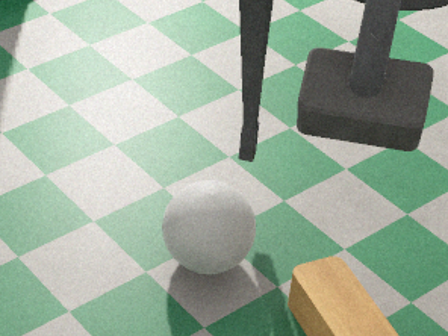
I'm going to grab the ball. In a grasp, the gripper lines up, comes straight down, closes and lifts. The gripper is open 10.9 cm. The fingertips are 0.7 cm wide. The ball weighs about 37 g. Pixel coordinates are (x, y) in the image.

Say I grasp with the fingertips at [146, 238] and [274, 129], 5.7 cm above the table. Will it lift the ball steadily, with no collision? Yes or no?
No
